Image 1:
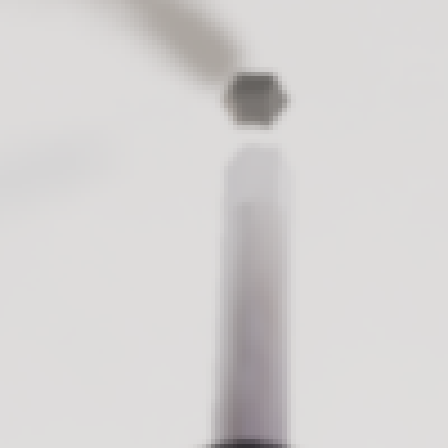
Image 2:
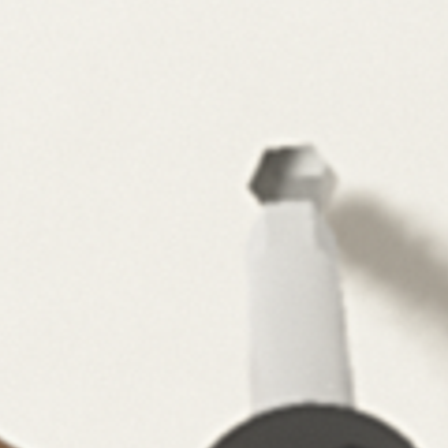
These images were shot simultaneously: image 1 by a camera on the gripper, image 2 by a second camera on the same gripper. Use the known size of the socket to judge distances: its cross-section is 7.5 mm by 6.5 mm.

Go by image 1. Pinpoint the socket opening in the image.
(255, 100)
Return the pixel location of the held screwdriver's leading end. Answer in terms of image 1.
(258, 167)
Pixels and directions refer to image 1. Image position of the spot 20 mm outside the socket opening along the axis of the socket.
(263, 202)
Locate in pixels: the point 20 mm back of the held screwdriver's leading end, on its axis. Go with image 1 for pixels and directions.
(254, 296)
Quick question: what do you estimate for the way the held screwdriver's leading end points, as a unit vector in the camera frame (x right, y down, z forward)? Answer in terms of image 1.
[0.09, -0.70, 0.71]
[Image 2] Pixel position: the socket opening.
(293, 183)
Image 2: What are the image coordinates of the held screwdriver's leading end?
(290, 237)
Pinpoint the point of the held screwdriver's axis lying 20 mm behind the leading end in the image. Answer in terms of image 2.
(298, 342)
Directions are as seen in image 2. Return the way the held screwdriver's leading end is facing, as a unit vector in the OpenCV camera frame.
[-0.04, -0.42, 0.91]
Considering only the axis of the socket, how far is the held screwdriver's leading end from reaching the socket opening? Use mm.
12 mm
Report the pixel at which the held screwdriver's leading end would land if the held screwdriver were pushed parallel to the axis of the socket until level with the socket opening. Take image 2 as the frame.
(292, 171)
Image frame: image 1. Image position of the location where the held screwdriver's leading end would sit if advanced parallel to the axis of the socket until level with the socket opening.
(254, 109)
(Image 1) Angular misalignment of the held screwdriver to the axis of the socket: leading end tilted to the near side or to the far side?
Near side
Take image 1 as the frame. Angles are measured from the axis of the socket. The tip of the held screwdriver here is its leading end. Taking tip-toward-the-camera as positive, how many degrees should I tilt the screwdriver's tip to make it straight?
-5 degrees
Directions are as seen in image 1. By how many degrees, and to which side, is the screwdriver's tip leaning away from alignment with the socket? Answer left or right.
4 degrees, right
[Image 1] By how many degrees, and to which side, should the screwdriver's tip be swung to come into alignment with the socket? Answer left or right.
4 degrees, left
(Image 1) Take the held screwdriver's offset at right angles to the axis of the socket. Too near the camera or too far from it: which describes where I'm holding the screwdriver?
Too far from it.
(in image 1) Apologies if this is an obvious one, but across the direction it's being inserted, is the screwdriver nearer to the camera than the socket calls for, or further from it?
further
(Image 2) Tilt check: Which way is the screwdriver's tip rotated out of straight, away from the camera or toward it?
The tip is rotated 6° away from the camera.
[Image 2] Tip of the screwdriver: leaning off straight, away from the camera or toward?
Away
